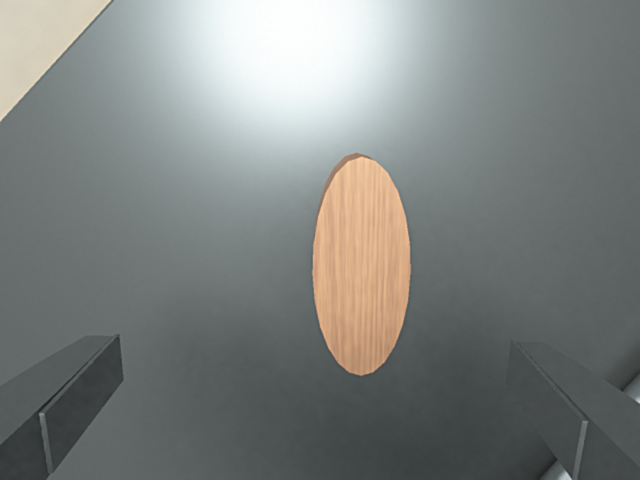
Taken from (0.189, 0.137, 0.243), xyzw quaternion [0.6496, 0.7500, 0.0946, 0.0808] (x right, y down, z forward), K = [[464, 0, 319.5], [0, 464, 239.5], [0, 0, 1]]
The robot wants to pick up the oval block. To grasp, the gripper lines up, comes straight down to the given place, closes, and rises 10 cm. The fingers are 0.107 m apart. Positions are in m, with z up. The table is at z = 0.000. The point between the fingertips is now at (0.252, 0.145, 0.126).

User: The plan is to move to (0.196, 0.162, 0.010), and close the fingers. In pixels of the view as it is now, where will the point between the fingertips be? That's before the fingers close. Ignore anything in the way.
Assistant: (367, 143)

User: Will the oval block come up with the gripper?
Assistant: No.
